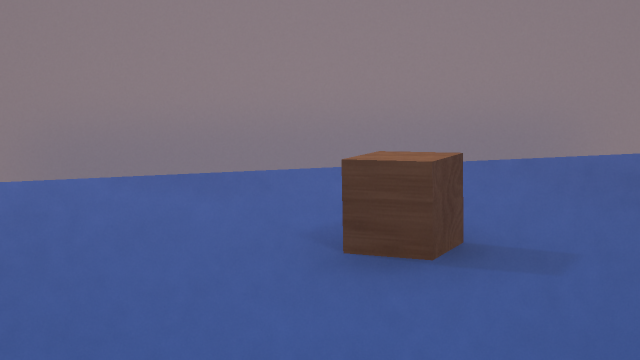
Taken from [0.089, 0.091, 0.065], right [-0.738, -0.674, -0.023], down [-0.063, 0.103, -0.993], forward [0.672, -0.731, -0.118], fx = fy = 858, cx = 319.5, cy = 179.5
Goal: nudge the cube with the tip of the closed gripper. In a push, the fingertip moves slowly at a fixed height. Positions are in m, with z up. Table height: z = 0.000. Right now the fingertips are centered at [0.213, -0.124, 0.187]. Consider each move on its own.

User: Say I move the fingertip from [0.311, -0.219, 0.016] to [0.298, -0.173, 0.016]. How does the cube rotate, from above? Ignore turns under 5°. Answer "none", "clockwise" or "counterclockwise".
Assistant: counterclockwise

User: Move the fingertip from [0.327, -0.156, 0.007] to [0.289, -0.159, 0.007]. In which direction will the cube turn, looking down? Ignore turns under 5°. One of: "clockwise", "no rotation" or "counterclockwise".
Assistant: counterclockwise

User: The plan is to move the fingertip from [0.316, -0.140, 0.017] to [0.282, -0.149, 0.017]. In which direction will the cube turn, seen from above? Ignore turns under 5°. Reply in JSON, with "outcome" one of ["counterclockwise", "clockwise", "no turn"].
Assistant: {"outcome": "counterclockwise"}

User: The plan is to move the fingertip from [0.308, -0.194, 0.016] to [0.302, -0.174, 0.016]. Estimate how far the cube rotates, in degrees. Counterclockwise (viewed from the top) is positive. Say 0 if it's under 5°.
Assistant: 34

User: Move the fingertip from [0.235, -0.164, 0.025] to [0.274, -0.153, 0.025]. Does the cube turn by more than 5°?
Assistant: Yes

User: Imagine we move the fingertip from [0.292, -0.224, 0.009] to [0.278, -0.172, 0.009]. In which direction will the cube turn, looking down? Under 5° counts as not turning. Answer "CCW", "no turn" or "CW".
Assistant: CW

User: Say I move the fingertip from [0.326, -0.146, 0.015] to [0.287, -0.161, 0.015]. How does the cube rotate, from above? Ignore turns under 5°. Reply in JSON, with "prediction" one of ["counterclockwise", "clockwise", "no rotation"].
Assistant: {"prediction": "counterclockwise"}
